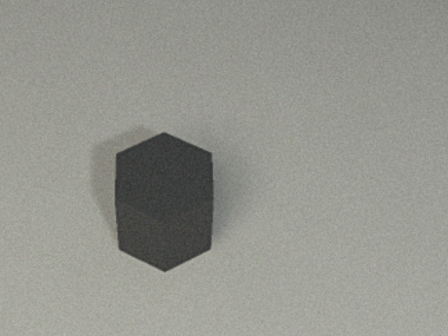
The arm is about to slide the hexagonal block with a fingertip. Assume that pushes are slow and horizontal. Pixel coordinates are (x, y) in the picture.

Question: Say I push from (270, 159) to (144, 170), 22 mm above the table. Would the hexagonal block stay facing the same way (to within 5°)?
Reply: No
